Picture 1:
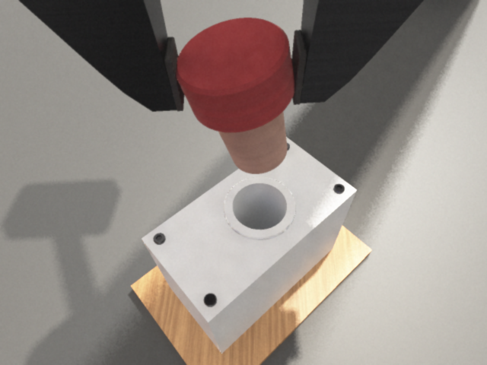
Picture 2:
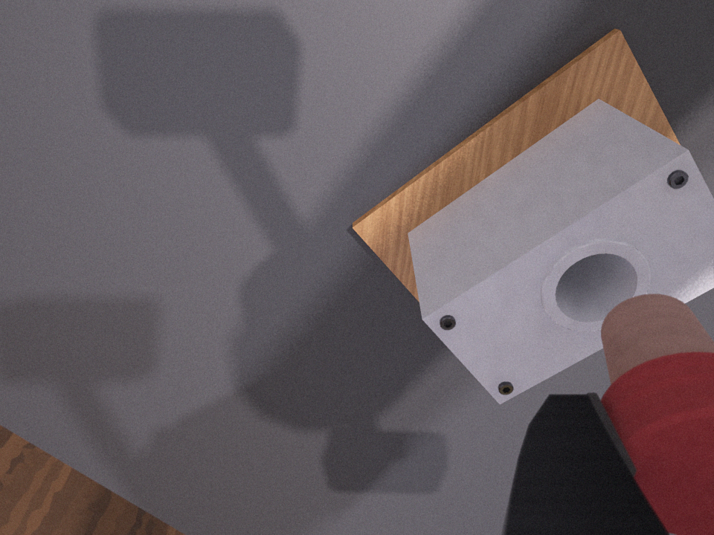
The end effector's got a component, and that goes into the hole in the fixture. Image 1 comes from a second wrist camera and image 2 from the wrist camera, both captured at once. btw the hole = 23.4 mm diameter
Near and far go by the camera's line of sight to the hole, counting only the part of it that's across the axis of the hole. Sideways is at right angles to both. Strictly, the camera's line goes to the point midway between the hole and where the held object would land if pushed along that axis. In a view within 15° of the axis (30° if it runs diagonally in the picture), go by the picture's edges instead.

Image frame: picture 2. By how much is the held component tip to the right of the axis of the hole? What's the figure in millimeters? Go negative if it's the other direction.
4.1
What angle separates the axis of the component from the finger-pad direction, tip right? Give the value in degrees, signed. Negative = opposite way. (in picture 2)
11
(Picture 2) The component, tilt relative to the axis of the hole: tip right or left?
Right
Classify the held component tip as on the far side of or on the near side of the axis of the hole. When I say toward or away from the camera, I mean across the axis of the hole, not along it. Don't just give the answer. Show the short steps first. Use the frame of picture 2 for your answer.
Picture 2: tip at (647, 330), hole at (596, 289)
Picture 1: tip at (259, 151), hole at (259, 205)
Let g be the gap along the axis, d the offset away from picture 2's camera, and s the offset to the right in picture 2
s ≈ 4.1 mm
In picture 2 it looks 14.4 mm out along the axis: 0.62 g + 0.78 d - 0.01 s = 14.4
In picture 1 it looks 20.1 mm out along the axis: 0.52 g - 0.6 d + 0.61 s = 20.1
Solving: g = 28.8 mm, d = -4.4 mm
=> Near side
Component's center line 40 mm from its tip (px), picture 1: (233, 63)
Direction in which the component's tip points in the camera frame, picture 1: [0.22, 0.55, 0.81]
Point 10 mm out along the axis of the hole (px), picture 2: (609, 308)
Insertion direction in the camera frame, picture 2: [0.00, -0.50, 0.87]
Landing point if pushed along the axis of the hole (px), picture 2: (601, 271)
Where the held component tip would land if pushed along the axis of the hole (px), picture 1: (259, 193)
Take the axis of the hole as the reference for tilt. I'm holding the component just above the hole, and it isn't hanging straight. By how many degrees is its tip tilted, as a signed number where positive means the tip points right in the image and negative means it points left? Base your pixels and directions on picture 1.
11°
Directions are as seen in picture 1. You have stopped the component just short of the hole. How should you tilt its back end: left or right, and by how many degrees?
Right, 11°
